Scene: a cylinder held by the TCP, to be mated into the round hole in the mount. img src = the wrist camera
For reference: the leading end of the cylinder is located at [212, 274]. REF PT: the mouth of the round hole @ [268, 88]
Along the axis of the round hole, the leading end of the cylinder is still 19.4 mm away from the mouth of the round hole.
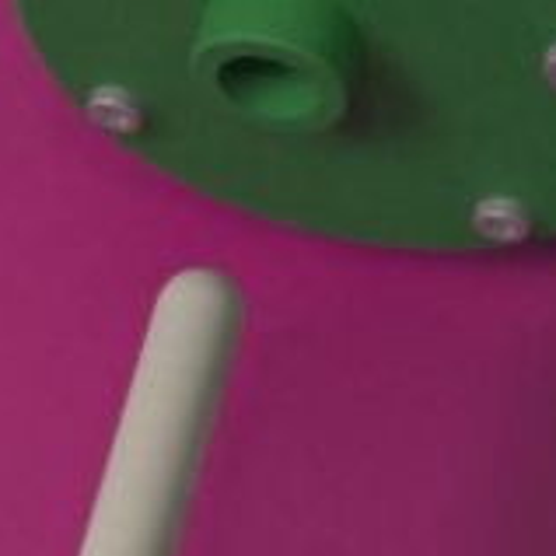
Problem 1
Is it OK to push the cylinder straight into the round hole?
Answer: Yes. It's lined up and straight, so push it straight in.
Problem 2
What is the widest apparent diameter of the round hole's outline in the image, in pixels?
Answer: 107 px
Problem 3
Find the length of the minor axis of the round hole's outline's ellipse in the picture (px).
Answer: 56 px
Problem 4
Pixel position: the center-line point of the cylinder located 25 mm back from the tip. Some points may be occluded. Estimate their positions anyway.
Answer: [137, 525]
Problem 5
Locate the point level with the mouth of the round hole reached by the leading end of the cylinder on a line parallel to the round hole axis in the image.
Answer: [269, 85]
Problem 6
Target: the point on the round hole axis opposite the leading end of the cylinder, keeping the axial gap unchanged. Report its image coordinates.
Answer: [211, 277]
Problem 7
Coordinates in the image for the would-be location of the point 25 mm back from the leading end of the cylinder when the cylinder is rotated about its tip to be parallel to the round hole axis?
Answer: [137, 526]
